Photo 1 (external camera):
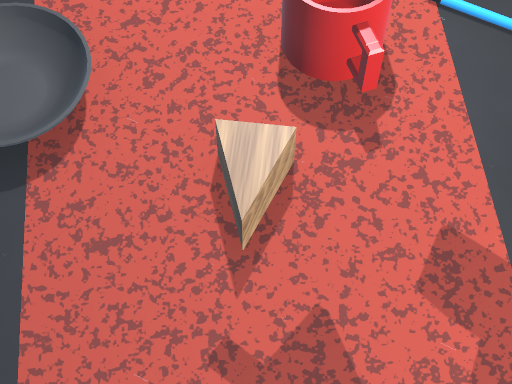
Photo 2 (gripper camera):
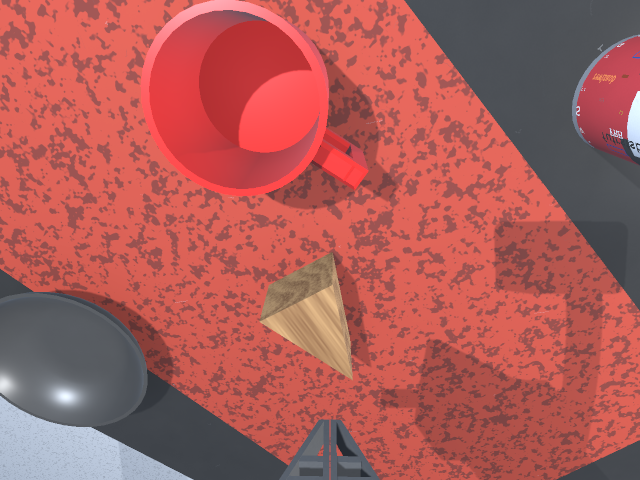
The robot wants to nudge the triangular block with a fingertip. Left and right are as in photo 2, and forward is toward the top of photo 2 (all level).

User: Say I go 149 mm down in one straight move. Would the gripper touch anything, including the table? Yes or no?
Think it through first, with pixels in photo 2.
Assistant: Path of the gripper's tip: (330, 430) to (330, 232)
Height above the table: 168 mm to 19 mm
Nothing is in the way.
Answer: No
